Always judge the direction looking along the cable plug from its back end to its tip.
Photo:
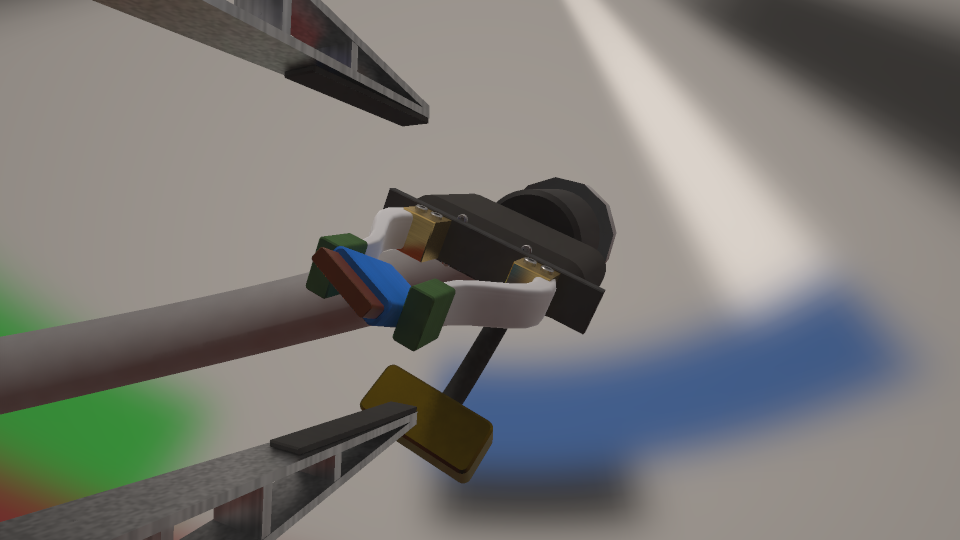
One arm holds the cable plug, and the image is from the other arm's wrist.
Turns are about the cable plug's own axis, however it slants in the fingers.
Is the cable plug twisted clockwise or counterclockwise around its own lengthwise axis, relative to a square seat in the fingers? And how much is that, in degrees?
counterclockwise, 19 degrees
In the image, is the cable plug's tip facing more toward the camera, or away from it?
toward
